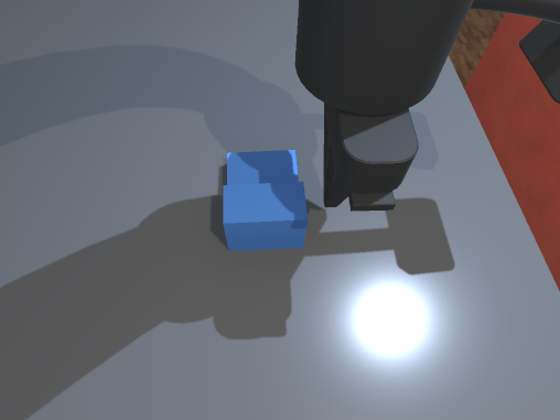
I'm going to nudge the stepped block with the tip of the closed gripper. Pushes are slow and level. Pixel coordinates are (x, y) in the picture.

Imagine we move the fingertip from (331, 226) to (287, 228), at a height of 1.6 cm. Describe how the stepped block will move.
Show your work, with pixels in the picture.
In the picture, it goes mostly left.
The center of mass is at (263, 203).
The push's line passes below the center of mass.
Pushing left, below the center of mass, turns it clockwise.
Answer: It slides, and turns clockwise by about 10° (seen from above).
